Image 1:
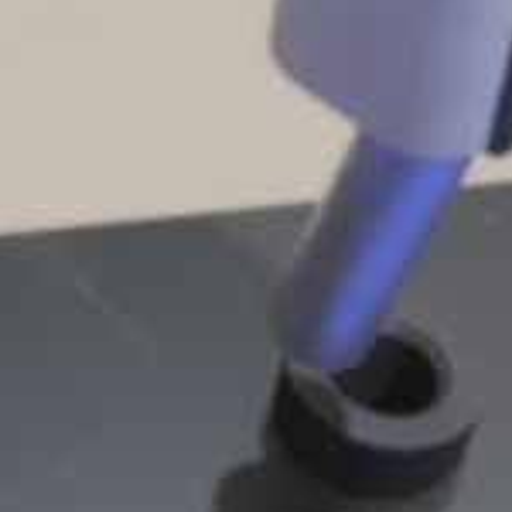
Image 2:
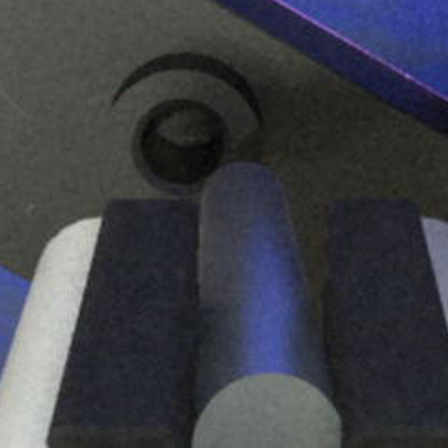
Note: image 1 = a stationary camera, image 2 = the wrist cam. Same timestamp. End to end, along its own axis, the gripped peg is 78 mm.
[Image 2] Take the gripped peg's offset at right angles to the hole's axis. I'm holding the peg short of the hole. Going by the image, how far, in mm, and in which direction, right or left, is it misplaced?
8.7 mm, right
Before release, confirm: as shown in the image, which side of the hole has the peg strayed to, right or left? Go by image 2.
Right
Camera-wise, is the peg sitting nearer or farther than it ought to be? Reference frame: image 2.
farther
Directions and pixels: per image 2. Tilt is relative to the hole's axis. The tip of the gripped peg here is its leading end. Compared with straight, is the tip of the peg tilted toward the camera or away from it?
The tip is tilted 9° away from the camera.
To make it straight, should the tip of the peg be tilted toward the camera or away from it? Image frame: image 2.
The tip should be tilted 9° toward the camera.
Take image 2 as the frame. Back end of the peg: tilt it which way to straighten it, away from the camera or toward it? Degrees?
Away from the camera, 9°
